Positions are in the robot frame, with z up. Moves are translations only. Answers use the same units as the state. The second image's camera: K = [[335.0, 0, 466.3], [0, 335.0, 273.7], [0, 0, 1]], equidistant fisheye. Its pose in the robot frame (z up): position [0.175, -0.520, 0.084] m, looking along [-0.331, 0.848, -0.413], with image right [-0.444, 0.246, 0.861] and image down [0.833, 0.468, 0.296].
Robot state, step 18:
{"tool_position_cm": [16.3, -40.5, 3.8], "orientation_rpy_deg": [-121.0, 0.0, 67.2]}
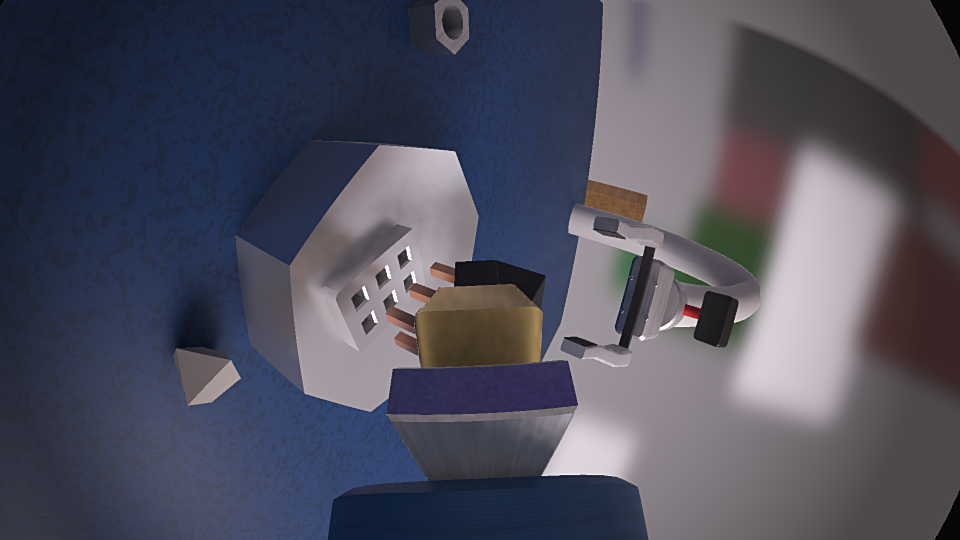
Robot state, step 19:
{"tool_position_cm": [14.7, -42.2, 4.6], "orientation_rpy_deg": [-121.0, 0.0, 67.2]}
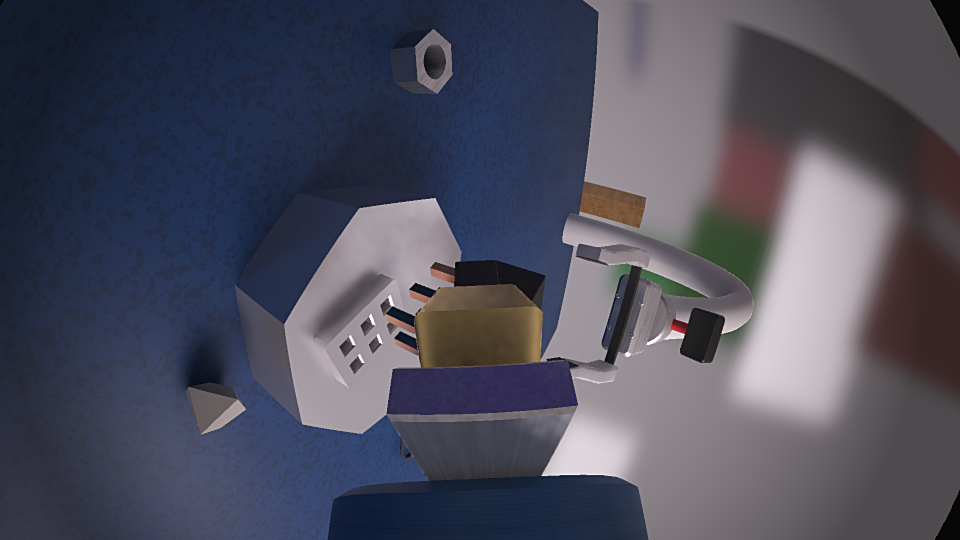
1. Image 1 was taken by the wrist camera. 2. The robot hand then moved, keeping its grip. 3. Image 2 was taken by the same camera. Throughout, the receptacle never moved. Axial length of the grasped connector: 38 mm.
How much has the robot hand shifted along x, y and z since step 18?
[-1.6, -1.7, 0.8]
